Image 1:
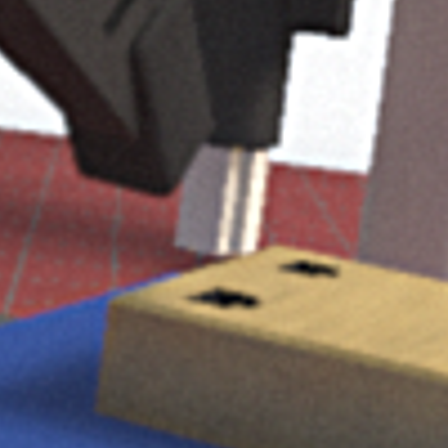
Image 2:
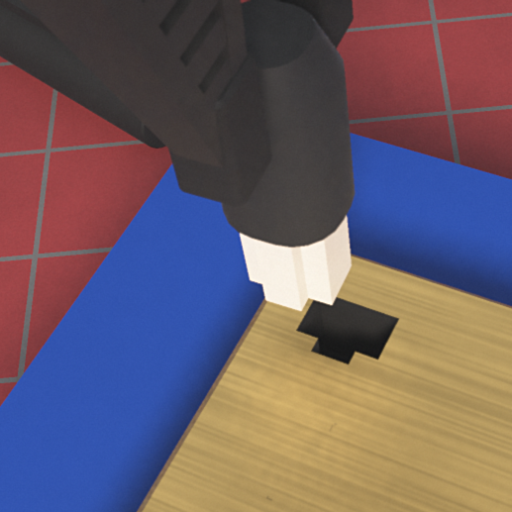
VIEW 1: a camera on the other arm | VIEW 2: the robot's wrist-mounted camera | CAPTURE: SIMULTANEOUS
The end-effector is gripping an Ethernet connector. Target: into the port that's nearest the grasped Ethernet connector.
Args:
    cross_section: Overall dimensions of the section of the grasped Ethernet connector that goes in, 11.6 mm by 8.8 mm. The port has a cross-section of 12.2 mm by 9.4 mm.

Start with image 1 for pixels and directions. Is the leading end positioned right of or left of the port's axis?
left
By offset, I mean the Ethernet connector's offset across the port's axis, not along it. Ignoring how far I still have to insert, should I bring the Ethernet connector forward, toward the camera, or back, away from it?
I should bring it back.
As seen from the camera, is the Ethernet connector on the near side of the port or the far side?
near
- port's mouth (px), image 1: (222, 297)
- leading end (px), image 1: (212, 246)
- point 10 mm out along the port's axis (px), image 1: (231, 231)
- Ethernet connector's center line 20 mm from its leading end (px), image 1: (231, 106)
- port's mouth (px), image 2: (347, 324)
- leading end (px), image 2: (300, 274)
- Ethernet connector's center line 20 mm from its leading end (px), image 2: (284, 172)
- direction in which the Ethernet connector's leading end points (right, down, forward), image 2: [0.08, 0.58, 0.81]
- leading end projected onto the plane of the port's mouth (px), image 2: (306, 311)
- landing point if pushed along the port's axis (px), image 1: (205, 304)
